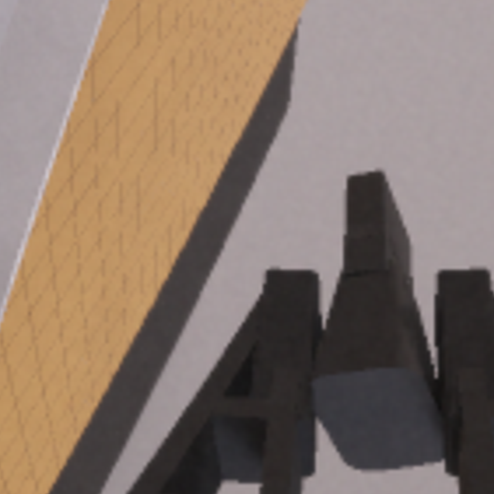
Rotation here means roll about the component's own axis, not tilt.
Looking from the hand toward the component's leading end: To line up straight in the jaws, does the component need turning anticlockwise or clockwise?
clockwise

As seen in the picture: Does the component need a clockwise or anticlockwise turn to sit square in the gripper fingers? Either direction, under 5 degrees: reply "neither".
clockwise

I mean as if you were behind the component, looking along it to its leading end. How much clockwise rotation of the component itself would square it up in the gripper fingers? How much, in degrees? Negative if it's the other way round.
15

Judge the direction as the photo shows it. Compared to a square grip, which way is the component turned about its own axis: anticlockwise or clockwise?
anticlockwise

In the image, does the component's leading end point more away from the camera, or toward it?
away
